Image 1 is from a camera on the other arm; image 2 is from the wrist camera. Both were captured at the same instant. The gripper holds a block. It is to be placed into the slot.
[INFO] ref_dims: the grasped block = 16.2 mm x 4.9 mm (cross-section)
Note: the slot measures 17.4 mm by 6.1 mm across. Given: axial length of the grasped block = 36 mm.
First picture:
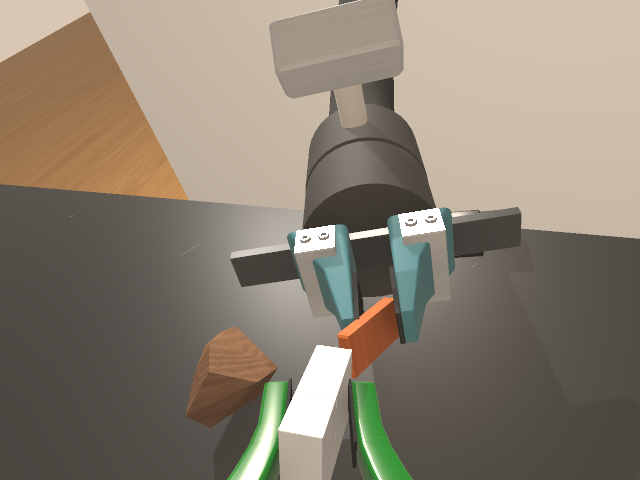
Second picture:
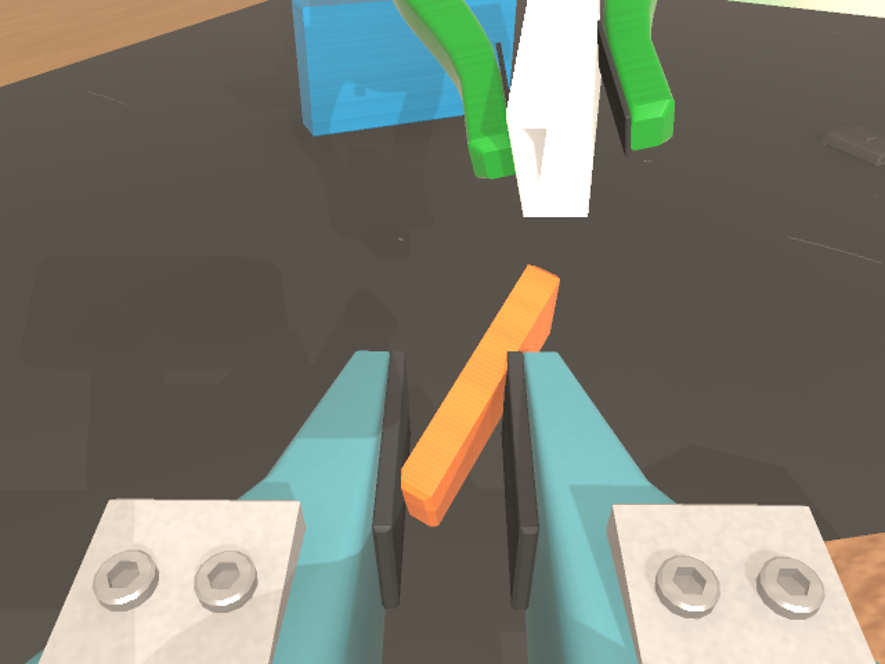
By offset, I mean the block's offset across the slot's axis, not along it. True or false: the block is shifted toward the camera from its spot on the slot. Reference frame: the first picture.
False

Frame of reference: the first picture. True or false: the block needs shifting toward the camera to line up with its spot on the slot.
True

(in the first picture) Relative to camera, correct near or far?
Near

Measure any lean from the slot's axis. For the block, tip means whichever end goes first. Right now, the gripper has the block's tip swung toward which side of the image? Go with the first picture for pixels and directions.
Left

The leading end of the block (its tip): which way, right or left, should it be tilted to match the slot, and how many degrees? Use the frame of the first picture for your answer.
Right, 20°

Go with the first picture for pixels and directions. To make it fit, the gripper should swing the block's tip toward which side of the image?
Right
